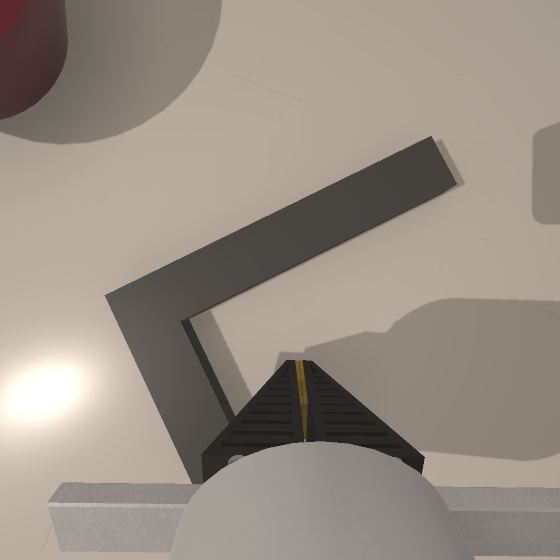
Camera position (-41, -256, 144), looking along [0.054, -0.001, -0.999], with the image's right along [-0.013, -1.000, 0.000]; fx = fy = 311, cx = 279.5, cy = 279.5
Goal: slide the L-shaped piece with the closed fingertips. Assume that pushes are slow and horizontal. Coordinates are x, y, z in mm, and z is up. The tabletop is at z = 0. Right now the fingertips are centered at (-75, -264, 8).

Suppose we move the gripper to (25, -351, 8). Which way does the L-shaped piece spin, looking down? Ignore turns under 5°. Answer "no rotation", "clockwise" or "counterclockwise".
no rotation

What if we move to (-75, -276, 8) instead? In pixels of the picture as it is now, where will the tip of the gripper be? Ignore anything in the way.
(325, 375)

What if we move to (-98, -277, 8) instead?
(331, 430)

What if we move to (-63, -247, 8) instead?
(259, 347)

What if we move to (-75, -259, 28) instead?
(289, 390)

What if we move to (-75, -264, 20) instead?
(300, 383)
